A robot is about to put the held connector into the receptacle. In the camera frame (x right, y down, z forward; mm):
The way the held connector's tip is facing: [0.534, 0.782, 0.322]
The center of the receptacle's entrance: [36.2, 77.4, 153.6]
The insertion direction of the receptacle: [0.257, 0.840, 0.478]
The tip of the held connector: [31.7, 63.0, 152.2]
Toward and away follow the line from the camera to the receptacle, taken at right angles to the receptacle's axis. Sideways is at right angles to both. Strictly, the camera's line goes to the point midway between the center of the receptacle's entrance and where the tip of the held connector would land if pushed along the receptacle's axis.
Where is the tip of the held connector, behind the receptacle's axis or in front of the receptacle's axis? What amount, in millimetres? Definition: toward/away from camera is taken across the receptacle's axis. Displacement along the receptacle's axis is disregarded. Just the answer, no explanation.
behind, 6 mm

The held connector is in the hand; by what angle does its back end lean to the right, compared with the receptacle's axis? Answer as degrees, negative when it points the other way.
-17

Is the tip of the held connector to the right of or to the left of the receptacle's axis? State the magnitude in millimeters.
left, 1 mm

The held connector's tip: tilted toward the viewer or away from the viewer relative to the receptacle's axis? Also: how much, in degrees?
toward, 7°
